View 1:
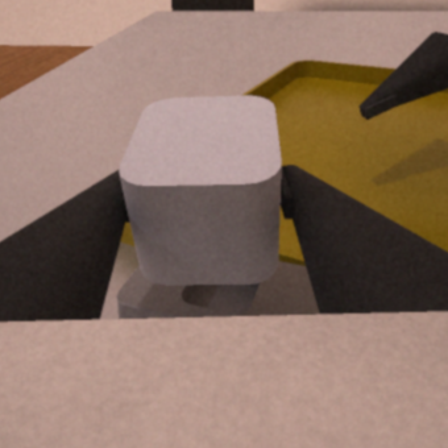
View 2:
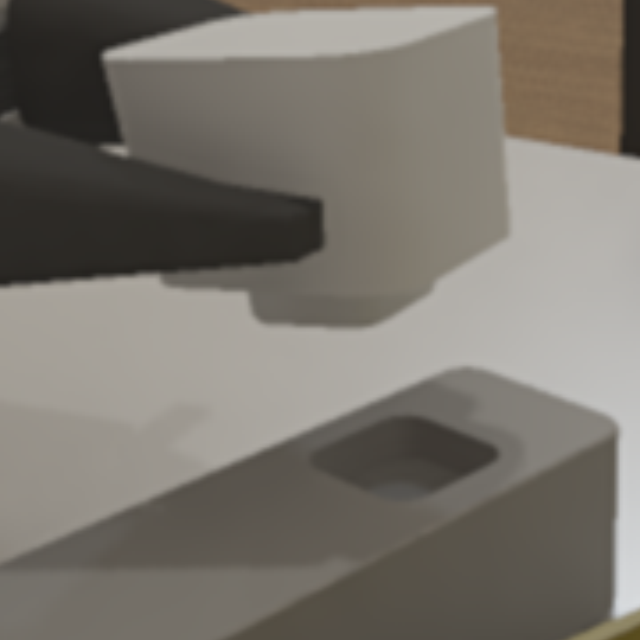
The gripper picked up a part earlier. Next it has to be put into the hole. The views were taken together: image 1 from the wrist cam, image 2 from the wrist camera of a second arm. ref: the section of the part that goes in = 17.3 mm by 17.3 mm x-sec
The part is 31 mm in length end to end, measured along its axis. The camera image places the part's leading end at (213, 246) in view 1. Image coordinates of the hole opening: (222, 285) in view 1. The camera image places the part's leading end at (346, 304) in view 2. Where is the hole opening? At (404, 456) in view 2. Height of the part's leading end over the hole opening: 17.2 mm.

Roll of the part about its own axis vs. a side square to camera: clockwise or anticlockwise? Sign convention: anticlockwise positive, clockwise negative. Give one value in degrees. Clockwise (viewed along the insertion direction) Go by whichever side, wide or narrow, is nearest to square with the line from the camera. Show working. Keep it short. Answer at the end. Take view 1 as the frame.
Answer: Across its tip, its midline runs from (179, 246) to (248, 245)
Square to the camera, that would run from (179, 249) to (248, 242)
So it's rolled about 7° clockwise
Answer: -7
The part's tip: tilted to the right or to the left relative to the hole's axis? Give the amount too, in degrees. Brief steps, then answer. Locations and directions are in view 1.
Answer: Tip at (213, 246)
30 mm back along its center line: (204, 136)
If it were straight, that would be at (211, 128)
The difference has a component of 6.3 px to the left
At about 4.61 px/mm, that's 6.3 / 4.61 = 1.4 mm
Its top leans asin(1.4 / 30) = 3° that way, so its tip points to the right
Answer: Right, 3°
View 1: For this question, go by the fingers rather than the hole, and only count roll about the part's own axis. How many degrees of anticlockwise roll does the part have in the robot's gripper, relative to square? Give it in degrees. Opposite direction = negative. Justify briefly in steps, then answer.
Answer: Across its tip, its midline runs from (179, 246) to (248, 245)
Square in the fingers, that would run from (179, 248) to (248, 243)
So it's rolled about 5° clockwise
Answer: -5
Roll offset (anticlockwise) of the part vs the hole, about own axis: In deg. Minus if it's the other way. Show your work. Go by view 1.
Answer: Across its tip, its midline runs from (179, 246) to (248, 245)
Matched to the hole, that would run from (181, 239) to (246, 252)
So it's rolled about 16° anticlockwise
Answer: 16
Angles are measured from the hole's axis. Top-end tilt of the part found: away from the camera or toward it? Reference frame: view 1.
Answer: The top end is tilted 7° toward the camera.
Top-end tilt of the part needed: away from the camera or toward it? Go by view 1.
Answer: The top end needs tilting 7° away from the camera.
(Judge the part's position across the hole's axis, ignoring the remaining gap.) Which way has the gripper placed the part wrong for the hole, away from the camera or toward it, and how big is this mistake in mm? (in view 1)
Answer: Toward the camera, 7.6 mm.
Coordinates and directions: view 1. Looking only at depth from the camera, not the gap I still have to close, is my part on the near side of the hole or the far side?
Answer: It's on the near side.
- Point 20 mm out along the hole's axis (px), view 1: (221, 217)
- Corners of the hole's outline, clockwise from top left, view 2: (294, 459), (405, 409), (513, 452), (403, 508)
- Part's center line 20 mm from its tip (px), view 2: (318, 130)
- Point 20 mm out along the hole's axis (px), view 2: (397, 297)
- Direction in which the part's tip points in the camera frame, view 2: [0.08, 0.91, 0.42]
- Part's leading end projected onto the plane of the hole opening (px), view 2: (354, 438)
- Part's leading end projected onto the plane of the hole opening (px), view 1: (215, 306)
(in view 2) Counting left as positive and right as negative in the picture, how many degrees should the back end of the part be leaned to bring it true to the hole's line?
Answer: -5°
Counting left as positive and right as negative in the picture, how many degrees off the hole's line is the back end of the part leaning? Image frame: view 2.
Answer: 5°
